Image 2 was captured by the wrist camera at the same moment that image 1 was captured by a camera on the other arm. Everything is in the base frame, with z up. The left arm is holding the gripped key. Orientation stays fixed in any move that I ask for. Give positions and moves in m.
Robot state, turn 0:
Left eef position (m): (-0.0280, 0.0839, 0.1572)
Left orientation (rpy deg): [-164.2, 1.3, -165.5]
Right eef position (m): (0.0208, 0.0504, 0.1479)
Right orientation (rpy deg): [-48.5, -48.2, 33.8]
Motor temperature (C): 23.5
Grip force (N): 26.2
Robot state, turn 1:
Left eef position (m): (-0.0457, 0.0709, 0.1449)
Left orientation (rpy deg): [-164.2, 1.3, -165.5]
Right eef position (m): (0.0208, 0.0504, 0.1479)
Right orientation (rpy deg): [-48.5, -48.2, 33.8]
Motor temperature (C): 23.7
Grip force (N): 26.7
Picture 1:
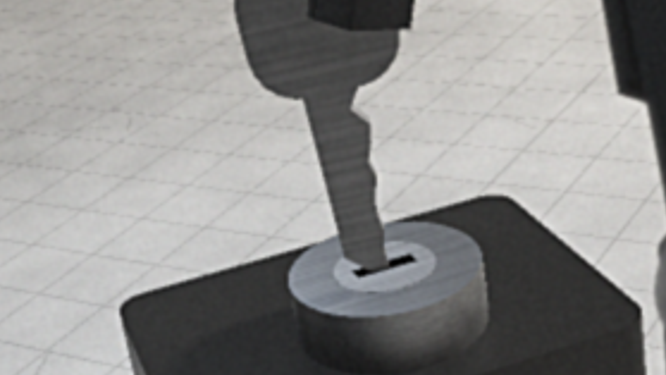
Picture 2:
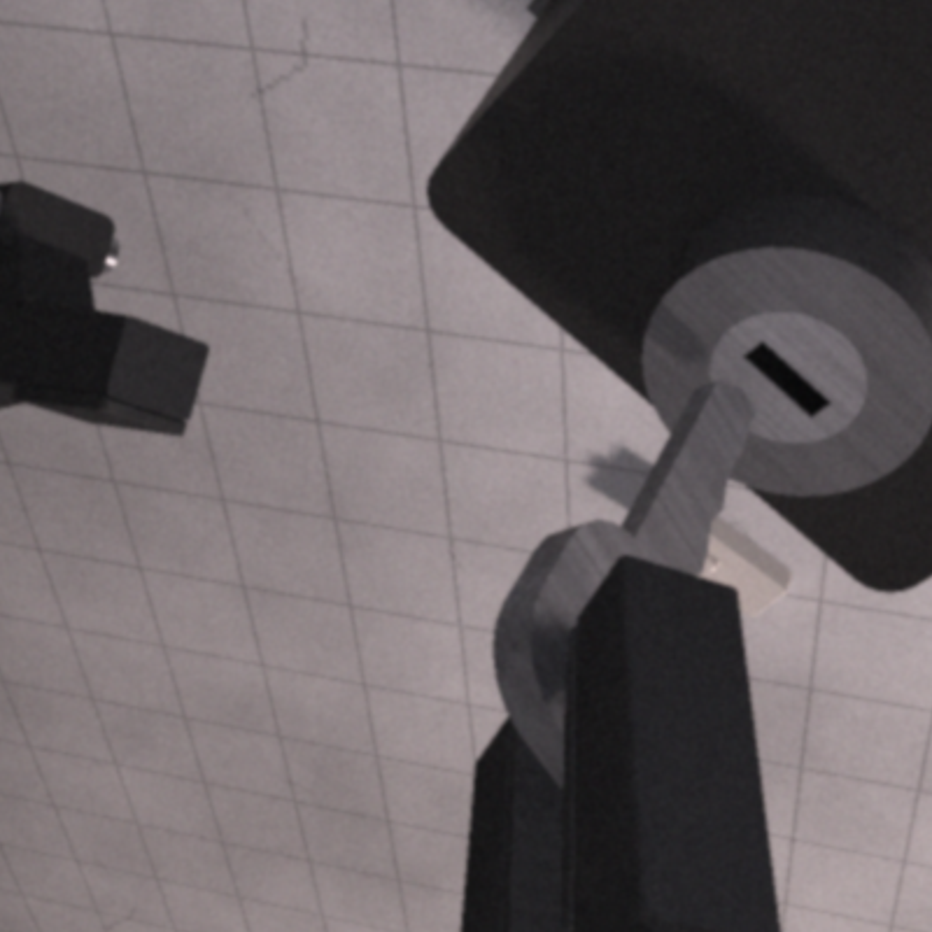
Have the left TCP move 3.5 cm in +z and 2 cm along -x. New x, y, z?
(-0.0657, 0.0709, 0.1799)
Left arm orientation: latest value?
[-164.2, 1.3, -165.5]
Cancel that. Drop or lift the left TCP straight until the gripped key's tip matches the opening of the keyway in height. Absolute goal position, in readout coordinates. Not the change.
(-0.0457, 0.0709, 0.1423)
